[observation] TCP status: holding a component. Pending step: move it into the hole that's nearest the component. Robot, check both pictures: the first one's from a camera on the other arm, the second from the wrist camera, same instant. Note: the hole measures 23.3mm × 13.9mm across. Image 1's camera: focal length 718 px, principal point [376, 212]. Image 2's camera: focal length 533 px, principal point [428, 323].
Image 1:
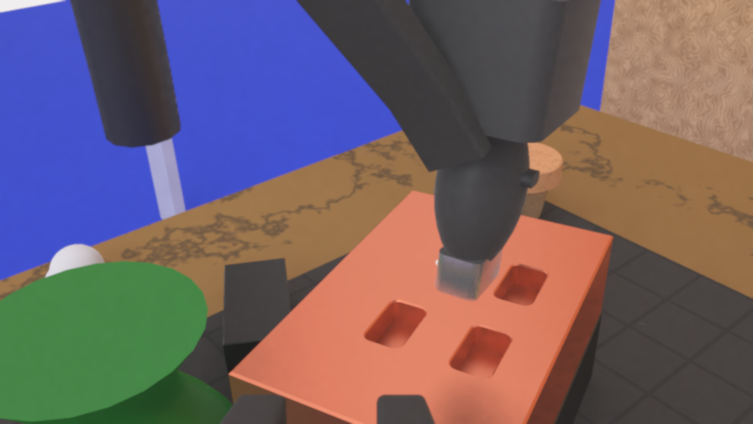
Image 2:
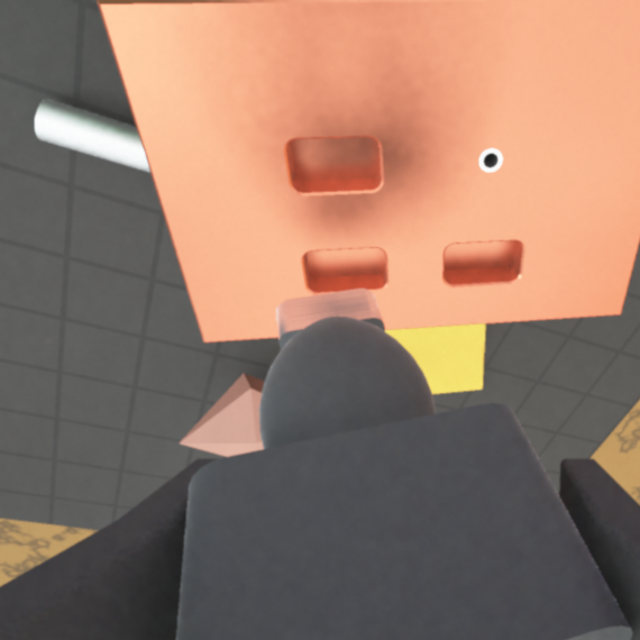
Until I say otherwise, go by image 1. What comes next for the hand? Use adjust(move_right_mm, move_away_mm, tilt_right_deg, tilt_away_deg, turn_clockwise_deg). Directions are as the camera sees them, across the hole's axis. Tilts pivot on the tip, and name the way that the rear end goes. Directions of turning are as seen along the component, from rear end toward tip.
adjust(5.5, 1.9, -5, -8, 0)
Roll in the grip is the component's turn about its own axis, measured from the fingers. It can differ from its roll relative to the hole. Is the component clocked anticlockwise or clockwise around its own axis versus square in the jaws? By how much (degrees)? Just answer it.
1 degree clockwise
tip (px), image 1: [467, 281]
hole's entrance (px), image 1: [481, 350]
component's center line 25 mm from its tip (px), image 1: [478, 205]
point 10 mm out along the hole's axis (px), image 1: [482, 325]
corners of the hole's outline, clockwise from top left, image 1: [474, 323], [513, 335], [488, 379], [447, 365]
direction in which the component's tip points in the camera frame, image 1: [-0.08, 0.91, 0.40]
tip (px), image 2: [327, 315]
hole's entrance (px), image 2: [346, 271]
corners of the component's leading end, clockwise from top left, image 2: [276, 300], [371, 286], [374, 329], [285, 344]
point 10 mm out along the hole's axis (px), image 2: [345, 290]
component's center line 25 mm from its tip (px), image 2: [343, 387]
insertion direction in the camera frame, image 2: [-0.11, -0.58, 0.80]
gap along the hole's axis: 28.3 mm
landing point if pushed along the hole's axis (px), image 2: [331, 258]
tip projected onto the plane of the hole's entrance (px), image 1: [464, 352]
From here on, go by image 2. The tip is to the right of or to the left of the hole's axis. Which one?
left
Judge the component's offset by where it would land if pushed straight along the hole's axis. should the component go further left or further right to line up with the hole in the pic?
further right
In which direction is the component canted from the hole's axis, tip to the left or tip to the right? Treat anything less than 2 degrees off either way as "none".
left
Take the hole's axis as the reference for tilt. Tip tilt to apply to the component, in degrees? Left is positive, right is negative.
-9°
